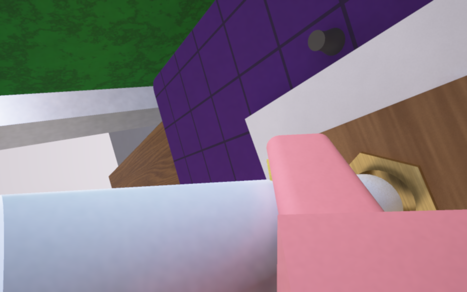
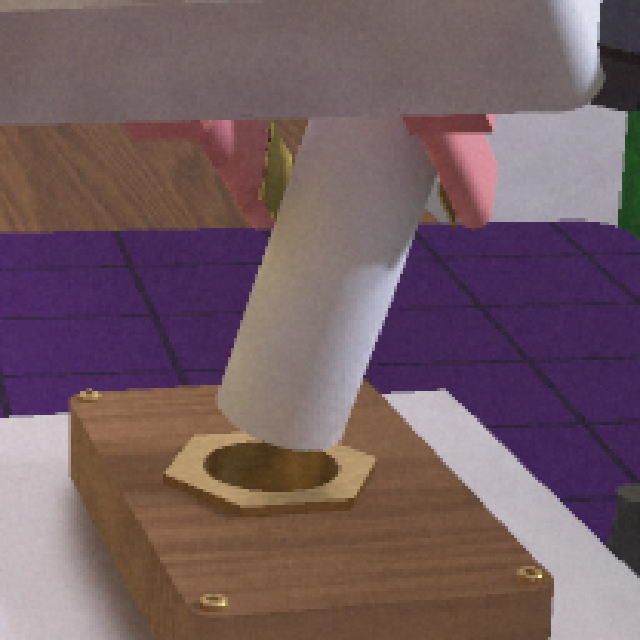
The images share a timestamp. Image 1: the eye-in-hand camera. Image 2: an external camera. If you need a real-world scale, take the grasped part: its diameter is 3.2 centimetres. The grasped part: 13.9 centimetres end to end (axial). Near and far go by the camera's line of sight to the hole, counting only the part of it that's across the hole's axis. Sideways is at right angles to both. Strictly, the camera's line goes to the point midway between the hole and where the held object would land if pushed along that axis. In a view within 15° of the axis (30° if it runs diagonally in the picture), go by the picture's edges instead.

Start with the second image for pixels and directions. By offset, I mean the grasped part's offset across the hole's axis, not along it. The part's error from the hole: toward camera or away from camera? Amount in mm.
Away from camera, 0.9 mm.

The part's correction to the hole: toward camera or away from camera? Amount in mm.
Toward camera, 0.9 mm.

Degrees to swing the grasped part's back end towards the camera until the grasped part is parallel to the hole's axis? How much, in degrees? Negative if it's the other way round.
-7

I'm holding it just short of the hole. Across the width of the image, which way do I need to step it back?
To the left.

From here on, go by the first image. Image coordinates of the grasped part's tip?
(366, 205)

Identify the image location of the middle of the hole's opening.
(379, 200)

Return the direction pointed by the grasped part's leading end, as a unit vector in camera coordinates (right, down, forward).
[0.71, 0.06, 0.70]

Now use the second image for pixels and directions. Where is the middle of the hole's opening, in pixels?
(271, 466)

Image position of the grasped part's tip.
(279, 415)

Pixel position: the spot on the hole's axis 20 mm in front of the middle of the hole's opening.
(274, 389)

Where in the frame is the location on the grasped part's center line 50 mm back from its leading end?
(341, 236)

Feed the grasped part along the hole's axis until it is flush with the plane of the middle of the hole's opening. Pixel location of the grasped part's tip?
(277, 464)

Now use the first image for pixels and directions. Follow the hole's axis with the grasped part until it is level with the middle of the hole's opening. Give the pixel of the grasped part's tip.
(377, 197)
